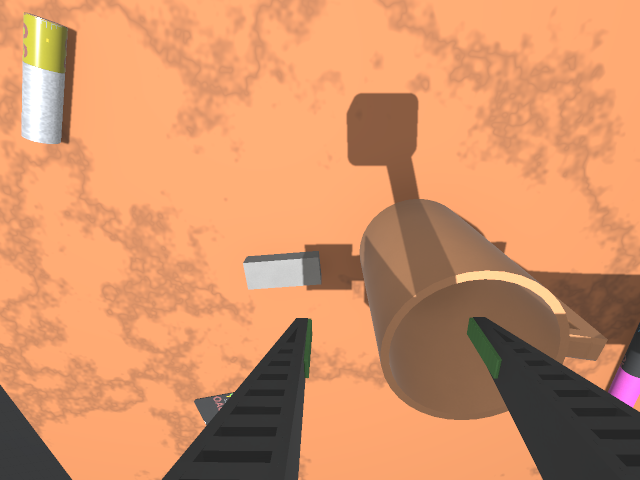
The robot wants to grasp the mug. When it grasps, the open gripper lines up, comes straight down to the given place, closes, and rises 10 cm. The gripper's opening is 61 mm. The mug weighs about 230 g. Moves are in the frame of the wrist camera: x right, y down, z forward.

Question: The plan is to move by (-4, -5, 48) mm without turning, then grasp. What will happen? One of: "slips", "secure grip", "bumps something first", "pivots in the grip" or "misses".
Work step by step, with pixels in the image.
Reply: Open fingertips: (307, 293) and (420, 292)
Their height above the table: 56 mm
Way in: clear.
The fingers overlap it by 48 mm from their tips.
Width at the pads: 3 mm
Once gripped, the pads press on it head-on.
Weight: about 230 g
Center of mass: (442, 284), 41 mm horizontally from the middle of where it's gripped
The pads can hold that.
Answer: secure grip
